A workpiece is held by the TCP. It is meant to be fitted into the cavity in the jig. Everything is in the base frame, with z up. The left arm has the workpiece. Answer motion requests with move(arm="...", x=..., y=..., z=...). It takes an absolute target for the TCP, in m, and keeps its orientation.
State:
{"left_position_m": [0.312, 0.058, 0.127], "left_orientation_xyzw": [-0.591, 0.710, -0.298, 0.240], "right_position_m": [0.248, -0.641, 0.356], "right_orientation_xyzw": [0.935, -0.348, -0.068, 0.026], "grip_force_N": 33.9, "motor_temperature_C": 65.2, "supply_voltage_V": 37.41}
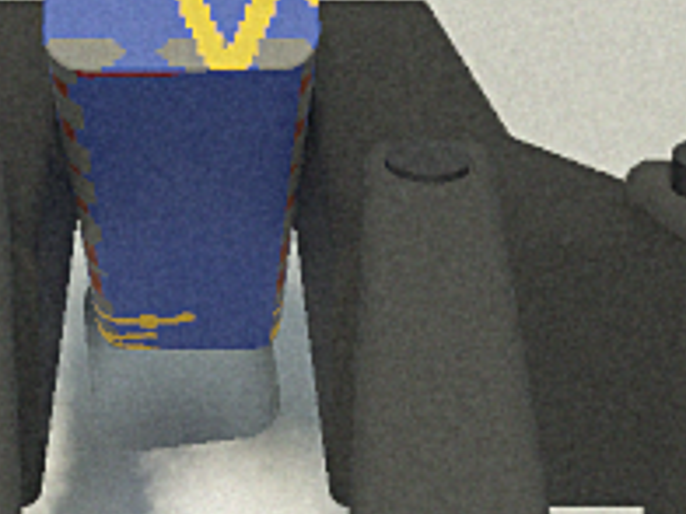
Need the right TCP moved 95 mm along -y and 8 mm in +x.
move(arm="right", x=0.256, y=-0.736, z=0.356)
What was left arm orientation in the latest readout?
[-0.591, 0.710, -0.298, 0.240]
